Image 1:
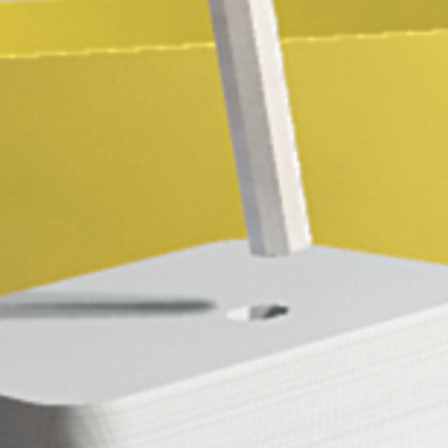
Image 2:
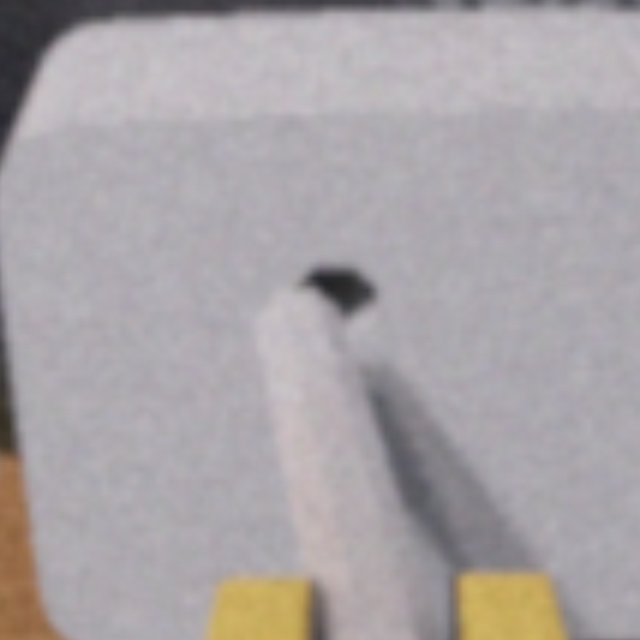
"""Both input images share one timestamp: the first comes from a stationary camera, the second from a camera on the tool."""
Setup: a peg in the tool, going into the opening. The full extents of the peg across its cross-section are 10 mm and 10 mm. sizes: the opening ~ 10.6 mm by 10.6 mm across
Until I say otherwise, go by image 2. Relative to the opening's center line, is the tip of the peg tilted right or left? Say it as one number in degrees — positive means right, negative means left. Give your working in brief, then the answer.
Tip at (297, 328)
50 mm back along its center line: (355, 550)
If it were straight, that would be at (304, 558)
The difference has a component of 50.5 px right
At about 10.59 px/mm, that's 50.5 / 10.59 = 4.8 mm
Its back end leans asin(4.8 / 50) = 6° that way, so its tip points left
Answer: -6
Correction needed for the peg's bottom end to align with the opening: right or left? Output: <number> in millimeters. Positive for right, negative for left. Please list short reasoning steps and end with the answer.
Tip at (297, 328), opening at (335, 304)
Gap along the axis ≈ 10.6 mm
Pushed straight in, it lands at (296, 291)
Its miss has a component of 37.8 px left
Scale that way ≈ 8.02 px/mm
Offset = 37.8 / 8.02 = 4.7 mm
Answer: 4.7
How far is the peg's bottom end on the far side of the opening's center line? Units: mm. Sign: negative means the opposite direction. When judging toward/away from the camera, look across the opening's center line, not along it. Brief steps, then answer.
Image 2: tip at (297, 328), opening at (335, 304)
Image 1: tip at (280, 248), opening at (257, 312)
Let g be the gap along the axis, d the offset away from image 2's camera, and s the offset to the right in image 2
s ≈ -4.7 mm
In image 2 it looks 2.5 mm out along the axis: 0.42 g + 0.91 d + 0.02 s = 2.5
In image 1 it looks 10.6 mm out along the axis: 0.97 g + 0.17 d - 0.14 s = 10.6
Solving: g = 10.6 mm, d = -2.0 mm
Answer: -2.0
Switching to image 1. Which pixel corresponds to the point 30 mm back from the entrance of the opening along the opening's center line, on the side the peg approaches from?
(240, 140)
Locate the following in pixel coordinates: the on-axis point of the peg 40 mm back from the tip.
(242, 19)
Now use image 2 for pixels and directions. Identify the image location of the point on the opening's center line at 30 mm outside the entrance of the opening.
(343, 419)
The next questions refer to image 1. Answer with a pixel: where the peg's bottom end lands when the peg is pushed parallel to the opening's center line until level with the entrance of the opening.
(286, 308)
